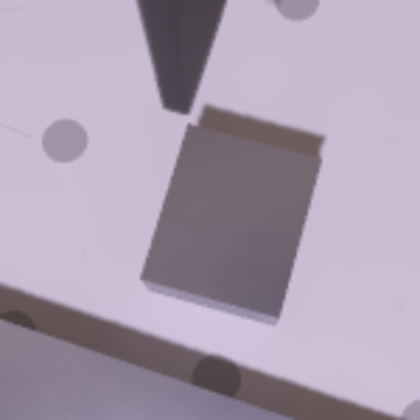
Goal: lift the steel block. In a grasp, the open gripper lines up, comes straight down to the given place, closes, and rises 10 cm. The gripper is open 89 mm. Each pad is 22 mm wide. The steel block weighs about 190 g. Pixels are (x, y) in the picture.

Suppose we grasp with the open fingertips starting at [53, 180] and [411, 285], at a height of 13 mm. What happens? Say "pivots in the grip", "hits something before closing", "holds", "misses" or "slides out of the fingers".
holds
